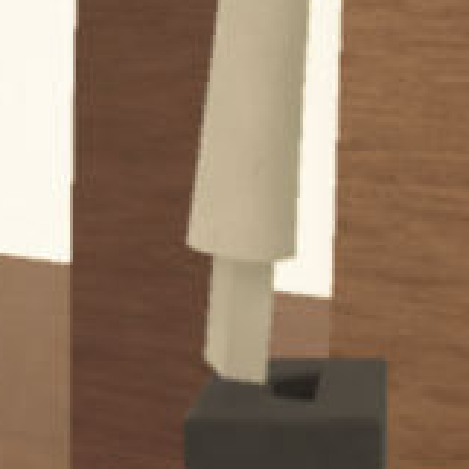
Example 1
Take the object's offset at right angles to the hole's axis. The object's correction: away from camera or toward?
Away from the camera.
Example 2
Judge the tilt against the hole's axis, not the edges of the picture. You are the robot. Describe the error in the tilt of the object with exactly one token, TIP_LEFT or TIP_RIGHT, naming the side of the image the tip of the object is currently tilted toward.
TIP_LEFT
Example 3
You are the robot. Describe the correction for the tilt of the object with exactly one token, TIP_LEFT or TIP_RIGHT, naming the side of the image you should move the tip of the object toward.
TIP_RIGHT
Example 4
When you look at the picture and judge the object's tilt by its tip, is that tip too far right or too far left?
The tip is too far left.
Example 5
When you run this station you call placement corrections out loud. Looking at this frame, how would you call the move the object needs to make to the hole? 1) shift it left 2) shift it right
2
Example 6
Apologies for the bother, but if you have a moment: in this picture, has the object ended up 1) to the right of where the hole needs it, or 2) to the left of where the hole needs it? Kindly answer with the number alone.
2
